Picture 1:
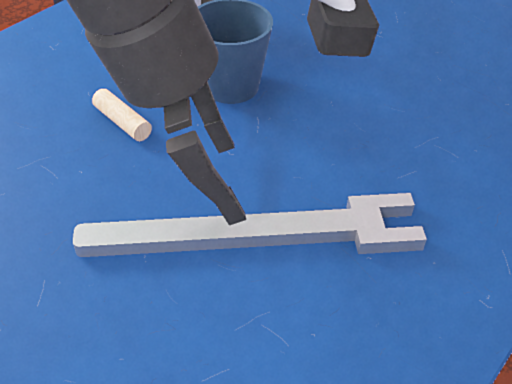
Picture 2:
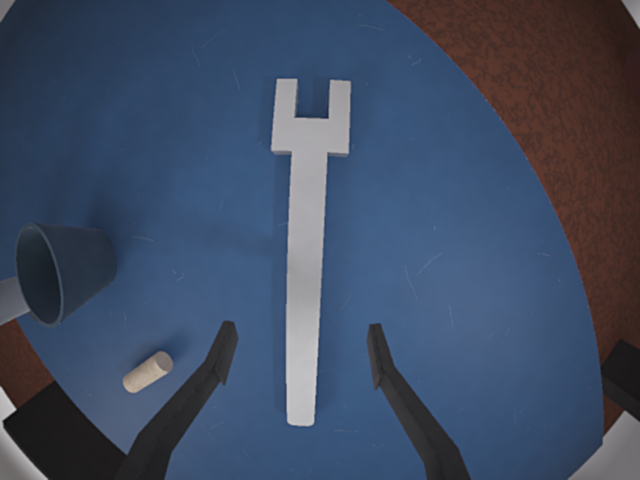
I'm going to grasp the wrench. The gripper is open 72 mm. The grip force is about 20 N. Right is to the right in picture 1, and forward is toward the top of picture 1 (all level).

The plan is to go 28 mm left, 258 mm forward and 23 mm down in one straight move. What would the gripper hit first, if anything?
The cup
